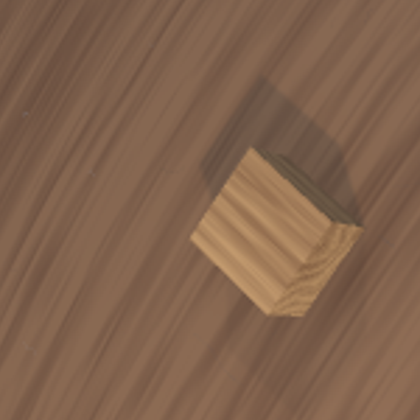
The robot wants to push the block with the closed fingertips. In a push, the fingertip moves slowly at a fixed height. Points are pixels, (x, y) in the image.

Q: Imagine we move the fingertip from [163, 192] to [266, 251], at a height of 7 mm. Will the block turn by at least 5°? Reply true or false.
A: true
